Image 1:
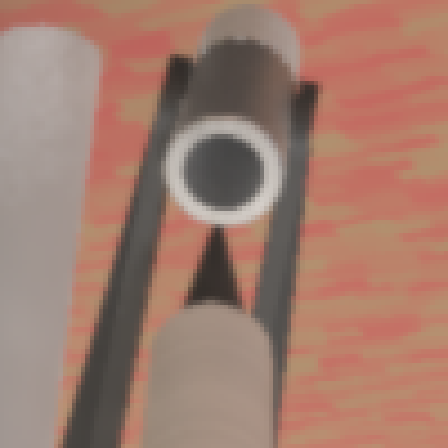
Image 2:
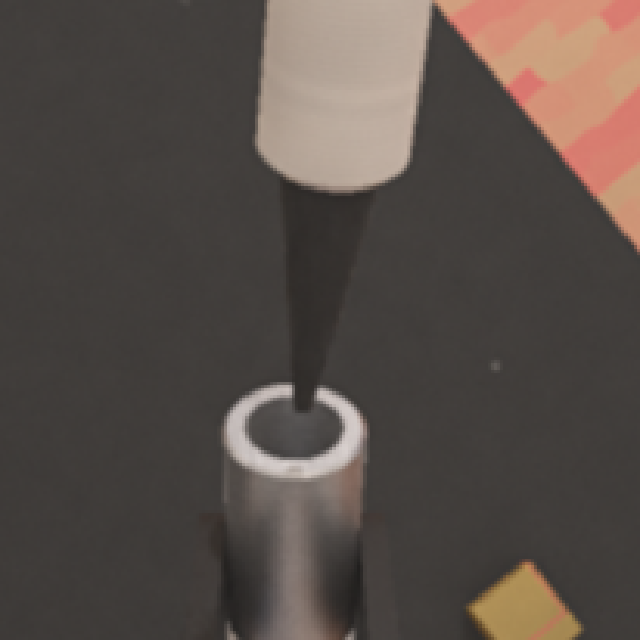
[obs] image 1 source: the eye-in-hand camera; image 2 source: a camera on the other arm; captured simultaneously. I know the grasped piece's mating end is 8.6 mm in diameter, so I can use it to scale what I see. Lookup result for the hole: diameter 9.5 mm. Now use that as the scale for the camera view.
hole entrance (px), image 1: (223, 172)
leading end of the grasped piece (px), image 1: (217, 231)
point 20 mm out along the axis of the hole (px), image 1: (206, 248)
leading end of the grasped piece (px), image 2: (302, 407)
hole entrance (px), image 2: (294, 427)
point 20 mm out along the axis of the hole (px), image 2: (297, 251)
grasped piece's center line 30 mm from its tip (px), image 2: (337, 112)
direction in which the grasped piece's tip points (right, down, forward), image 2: [-0.08, 0.88, 0.47]
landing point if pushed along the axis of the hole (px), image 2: (301, 458)
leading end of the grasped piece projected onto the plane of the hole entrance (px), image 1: (222, 208)
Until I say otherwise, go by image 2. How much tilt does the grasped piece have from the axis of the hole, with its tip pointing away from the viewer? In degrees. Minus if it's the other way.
1
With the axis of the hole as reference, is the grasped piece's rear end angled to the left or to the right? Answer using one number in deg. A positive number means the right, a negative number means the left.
4
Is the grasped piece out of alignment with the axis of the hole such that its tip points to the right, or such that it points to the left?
left
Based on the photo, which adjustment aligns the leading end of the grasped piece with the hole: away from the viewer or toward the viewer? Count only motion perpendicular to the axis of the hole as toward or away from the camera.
away
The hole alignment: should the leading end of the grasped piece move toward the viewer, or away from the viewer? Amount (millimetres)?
away, 4 mm
